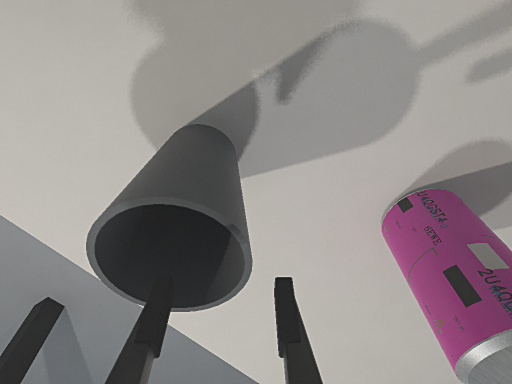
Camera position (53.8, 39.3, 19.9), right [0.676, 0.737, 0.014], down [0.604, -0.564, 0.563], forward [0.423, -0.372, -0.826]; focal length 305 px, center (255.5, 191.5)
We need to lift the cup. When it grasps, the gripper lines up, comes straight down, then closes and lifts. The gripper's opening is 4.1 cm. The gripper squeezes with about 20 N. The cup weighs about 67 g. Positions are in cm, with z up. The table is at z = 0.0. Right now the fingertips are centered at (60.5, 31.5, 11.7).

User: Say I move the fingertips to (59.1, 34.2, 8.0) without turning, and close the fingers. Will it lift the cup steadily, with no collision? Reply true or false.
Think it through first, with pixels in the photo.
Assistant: Open fingertips: (204, 178) and (293, 178)
Their height above the table: 8.0 cm
Way in: a finger hits the cup at (195, 203).
Answer: false

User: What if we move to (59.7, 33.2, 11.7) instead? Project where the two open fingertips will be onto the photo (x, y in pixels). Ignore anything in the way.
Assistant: (186, 256) and (294, 256)

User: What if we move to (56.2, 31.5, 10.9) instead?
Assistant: (88, 212) and (199, 213)

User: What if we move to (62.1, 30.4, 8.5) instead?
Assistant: (197, 260) and (274, 260)

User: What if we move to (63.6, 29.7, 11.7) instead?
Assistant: (202, 334) and (288, 334)
